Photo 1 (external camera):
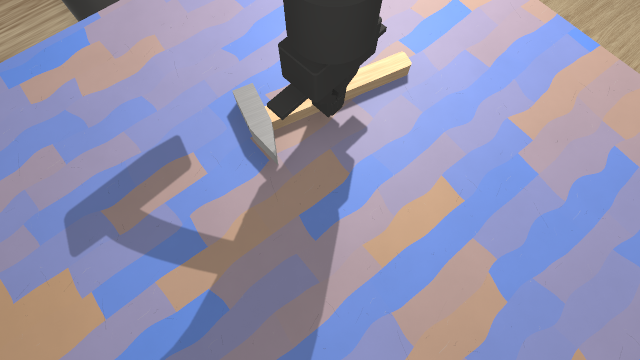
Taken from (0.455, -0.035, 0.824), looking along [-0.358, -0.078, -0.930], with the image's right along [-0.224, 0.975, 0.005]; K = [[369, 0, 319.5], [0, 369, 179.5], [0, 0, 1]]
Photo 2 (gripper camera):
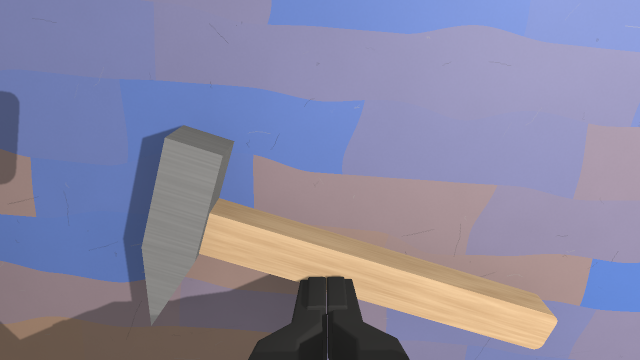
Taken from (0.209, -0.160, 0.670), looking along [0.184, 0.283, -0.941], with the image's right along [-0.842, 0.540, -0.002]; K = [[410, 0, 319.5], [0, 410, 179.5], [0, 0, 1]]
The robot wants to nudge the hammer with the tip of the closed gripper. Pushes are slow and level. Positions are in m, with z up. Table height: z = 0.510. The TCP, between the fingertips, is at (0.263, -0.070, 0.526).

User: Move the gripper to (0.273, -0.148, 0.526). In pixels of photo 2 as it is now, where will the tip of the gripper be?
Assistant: (188, 161)

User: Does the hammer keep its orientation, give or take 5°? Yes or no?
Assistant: No

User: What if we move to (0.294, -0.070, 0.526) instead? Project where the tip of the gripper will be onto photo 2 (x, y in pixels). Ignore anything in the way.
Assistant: (266, 334)

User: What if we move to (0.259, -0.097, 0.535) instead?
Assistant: (298, 258)

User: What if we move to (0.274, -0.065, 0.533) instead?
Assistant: (310, 330)

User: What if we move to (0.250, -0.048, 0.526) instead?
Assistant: (380, 323)
